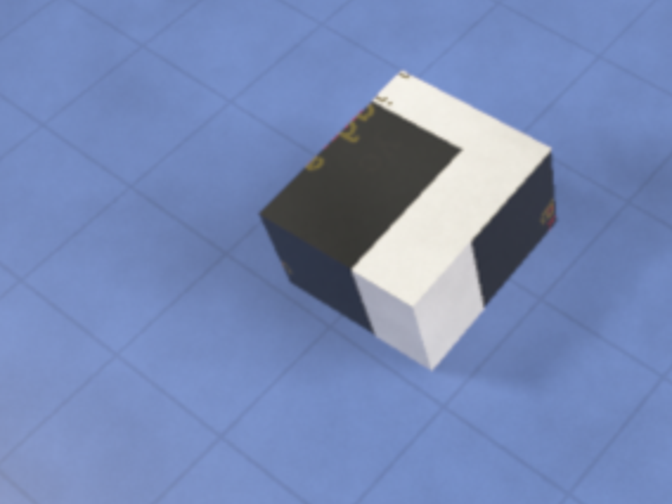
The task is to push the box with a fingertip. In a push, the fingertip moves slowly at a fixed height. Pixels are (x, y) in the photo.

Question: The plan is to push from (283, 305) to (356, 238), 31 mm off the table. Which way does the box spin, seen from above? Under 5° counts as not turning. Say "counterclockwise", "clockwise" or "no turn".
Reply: no turn
